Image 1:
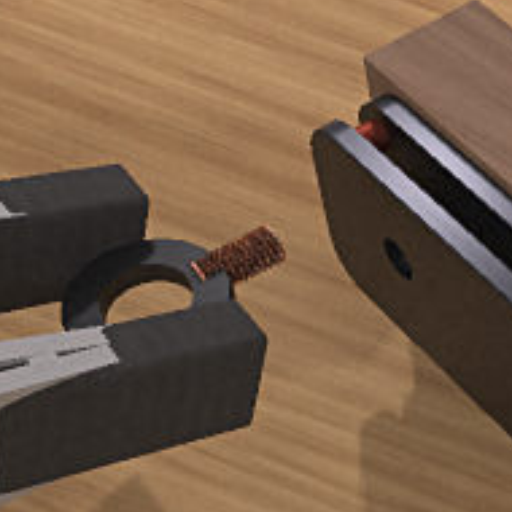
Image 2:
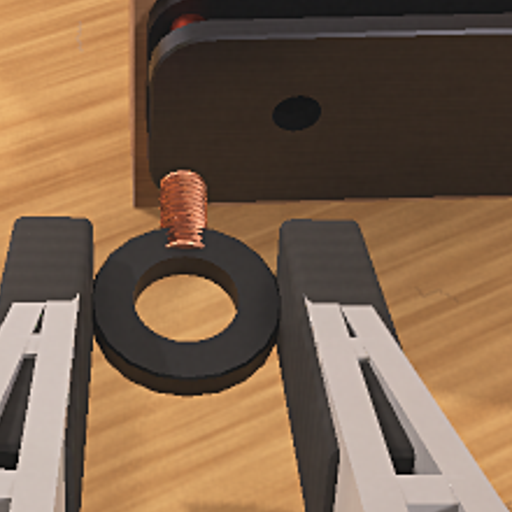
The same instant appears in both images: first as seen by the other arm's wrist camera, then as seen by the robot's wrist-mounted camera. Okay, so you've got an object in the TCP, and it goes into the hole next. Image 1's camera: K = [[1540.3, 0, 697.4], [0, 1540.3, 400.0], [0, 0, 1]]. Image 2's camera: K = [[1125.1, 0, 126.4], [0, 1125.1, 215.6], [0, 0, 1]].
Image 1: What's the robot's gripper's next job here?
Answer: Tilt the object's tail end 2° down in the image, pivoting on its tip. Shift the object 10.2 mm down in the image and 12.1 mm towards the camera. Then guide it straight in.
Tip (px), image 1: [275, 242]
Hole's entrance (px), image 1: [398, 259]
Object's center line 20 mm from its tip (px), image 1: [143, 309]
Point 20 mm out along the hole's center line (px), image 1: [272, 333]
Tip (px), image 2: [182, 185]
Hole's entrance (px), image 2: [296, 113]
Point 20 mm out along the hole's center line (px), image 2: [318, 230]
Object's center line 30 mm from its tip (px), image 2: [187, 386]
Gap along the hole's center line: 9.9 mm
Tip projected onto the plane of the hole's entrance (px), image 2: [178, 130]
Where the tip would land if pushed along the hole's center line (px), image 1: [334, 209]
